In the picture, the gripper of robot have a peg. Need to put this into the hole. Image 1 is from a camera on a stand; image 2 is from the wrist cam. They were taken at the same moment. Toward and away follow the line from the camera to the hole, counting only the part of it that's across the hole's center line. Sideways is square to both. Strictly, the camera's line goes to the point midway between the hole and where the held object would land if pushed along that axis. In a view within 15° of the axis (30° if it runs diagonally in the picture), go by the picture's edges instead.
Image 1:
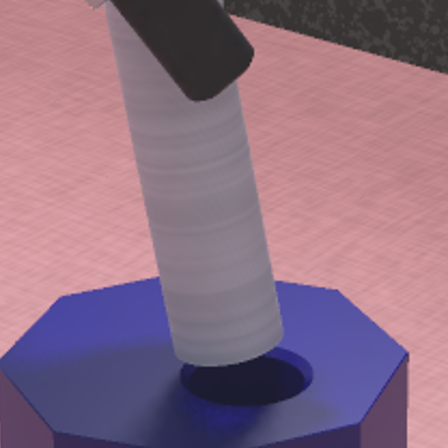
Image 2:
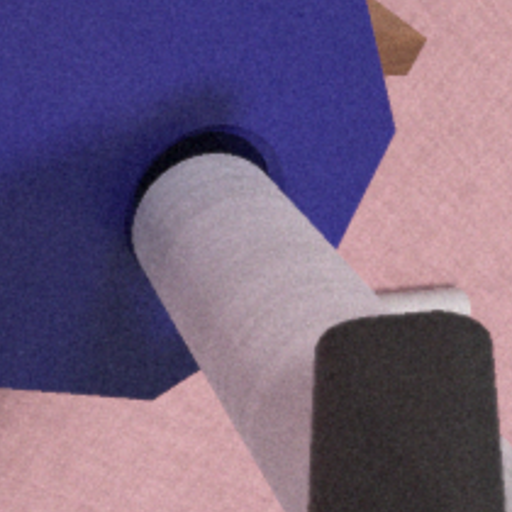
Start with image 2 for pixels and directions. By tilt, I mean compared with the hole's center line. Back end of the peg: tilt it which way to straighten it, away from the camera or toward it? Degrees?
Away from the camera, 8°

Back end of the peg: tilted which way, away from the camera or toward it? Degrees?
Toward the camera, 8°

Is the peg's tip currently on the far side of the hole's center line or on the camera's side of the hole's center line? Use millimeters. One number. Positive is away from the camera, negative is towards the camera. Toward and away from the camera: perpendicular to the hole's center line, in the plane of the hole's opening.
-3.5

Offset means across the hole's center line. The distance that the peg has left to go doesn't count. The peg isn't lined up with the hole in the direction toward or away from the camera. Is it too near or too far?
Too near
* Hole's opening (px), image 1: (246, 374)
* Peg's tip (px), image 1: (229, 341)
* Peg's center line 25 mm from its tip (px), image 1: (209, 242)
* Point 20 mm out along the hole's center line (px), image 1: (246, 297)
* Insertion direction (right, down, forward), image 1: [-0.02, 0.90, 0.43]
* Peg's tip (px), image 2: (207, 225)
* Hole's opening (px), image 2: (207, 207)
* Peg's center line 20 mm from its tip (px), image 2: (245, 277)
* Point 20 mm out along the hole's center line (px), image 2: (261, 257)
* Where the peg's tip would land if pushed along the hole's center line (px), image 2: (186, 205)
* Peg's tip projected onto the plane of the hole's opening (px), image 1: (229, 372)

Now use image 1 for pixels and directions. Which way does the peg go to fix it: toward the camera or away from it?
Toward the camera, 1.0 mm.

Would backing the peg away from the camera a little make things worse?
Yes
